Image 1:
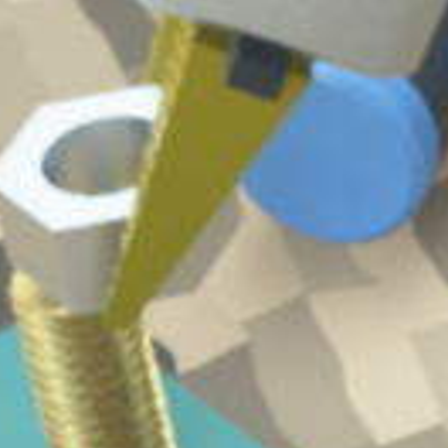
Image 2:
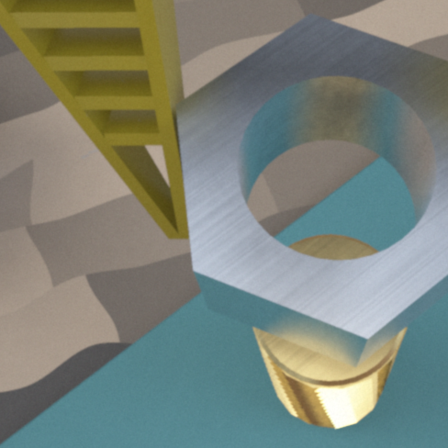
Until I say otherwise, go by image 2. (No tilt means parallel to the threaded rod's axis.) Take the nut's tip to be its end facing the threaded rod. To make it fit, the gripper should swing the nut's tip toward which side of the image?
Right
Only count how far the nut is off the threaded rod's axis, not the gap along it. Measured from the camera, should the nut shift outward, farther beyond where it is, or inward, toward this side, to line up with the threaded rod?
Inward
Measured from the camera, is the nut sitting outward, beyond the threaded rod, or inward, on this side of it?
Outward
